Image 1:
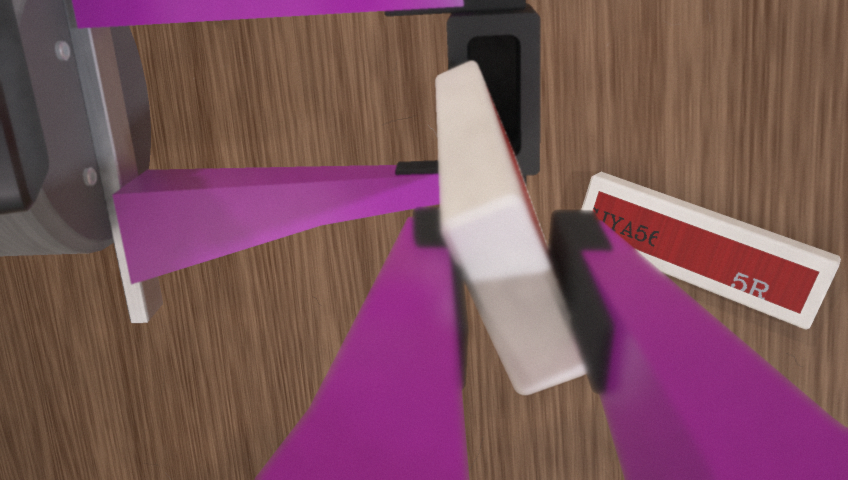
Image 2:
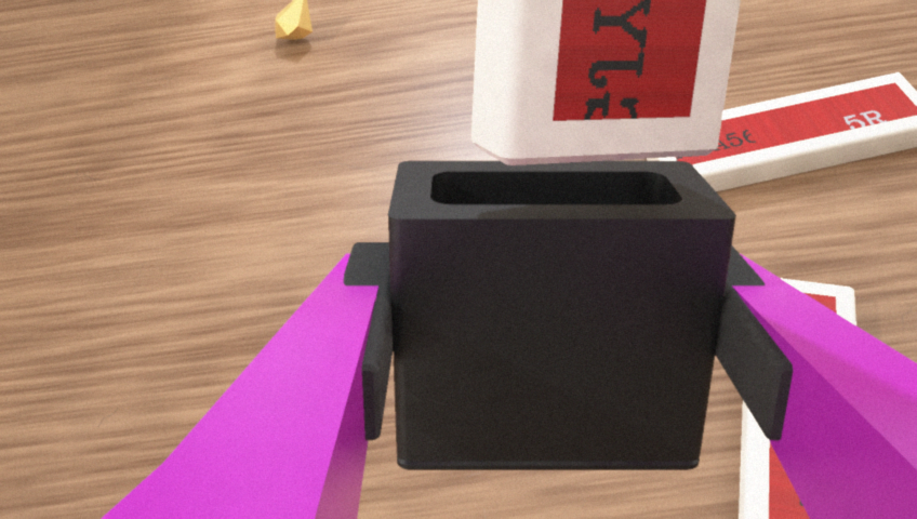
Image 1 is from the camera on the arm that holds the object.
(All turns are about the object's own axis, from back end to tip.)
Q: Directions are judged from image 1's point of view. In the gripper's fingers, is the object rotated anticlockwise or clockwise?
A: Anticlockwise

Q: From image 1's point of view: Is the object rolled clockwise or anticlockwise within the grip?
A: Anticlockwise

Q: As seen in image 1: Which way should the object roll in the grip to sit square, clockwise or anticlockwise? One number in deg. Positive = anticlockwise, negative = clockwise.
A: -25

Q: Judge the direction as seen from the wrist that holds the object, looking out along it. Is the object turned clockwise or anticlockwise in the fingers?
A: Anticlockwise
